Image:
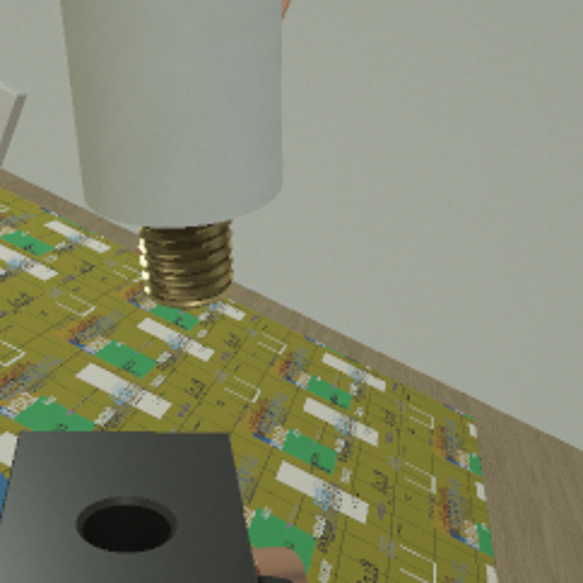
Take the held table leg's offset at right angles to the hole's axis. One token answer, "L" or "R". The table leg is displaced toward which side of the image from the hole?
R
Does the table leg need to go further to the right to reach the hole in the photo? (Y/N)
N
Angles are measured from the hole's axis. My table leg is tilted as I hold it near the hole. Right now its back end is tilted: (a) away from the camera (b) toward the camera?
b
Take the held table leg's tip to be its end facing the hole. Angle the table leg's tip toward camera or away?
toward
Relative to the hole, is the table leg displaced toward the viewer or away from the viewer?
Away from the viewer
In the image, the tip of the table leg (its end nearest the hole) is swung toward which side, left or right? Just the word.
right
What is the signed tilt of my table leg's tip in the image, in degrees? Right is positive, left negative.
5°
